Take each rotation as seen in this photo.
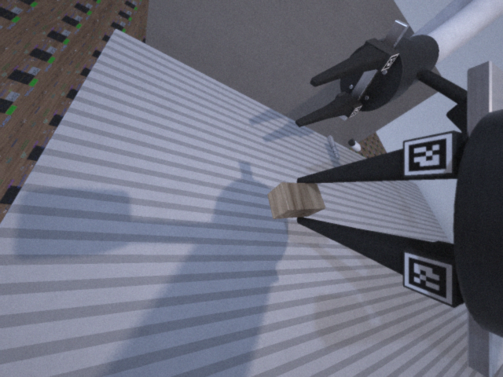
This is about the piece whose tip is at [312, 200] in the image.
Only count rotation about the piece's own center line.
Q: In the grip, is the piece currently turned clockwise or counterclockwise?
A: counterclockwise
